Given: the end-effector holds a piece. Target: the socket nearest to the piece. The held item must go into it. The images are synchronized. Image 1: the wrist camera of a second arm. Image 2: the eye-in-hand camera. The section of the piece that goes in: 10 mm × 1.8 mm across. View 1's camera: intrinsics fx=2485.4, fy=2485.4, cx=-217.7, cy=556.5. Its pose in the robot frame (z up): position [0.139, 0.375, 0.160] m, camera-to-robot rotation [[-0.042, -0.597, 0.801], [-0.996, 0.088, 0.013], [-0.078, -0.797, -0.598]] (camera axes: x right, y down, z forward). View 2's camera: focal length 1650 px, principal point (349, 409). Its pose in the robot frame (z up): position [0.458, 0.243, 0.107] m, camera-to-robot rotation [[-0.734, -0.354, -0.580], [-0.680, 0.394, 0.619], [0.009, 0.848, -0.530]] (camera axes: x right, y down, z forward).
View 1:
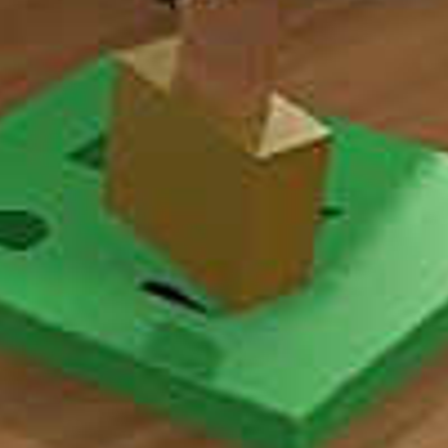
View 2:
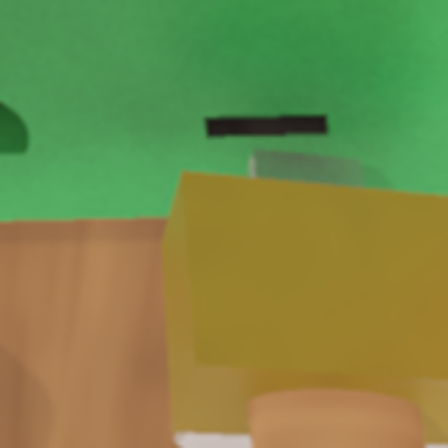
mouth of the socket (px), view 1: (182, 298)
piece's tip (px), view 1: (196, 297)
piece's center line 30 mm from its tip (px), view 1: (224, 64)
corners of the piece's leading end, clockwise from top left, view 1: (165, 279), (177, 274), (228, 315), (216, 320)
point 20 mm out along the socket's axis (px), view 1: (186, 143)
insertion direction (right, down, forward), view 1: [0.08, 0.80, 0.60]
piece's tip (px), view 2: (304, 160)
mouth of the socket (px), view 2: (266, 126)
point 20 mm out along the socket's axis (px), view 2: (262, 306)
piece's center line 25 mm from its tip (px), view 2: (333, 391)
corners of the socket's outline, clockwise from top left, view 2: (203, 117), (327, 114), (328, 134), (206, 137)
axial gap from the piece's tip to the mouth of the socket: 2.3 mm
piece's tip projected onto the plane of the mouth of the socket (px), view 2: (304, 140)
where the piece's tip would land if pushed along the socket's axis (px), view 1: (196, 314)

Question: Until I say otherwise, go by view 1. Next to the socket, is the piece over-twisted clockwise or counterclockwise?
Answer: clockwise

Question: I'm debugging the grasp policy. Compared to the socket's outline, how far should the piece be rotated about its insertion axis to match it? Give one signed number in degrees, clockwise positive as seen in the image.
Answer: -17°

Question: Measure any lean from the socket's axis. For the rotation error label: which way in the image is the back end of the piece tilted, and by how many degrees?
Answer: Right, 5°

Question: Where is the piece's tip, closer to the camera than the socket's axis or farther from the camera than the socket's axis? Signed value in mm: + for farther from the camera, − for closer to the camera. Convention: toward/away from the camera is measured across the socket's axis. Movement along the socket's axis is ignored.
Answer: -3.6

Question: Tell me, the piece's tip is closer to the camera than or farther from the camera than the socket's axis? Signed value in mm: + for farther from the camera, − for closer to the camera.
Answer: -3.6

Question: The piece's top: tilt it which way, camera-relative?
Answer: Away from the camera.

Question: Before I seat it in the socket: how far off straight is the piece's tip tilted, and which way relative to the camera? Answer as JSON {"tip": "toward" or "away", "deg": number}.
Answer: {"tip": "away", "deg": 3}
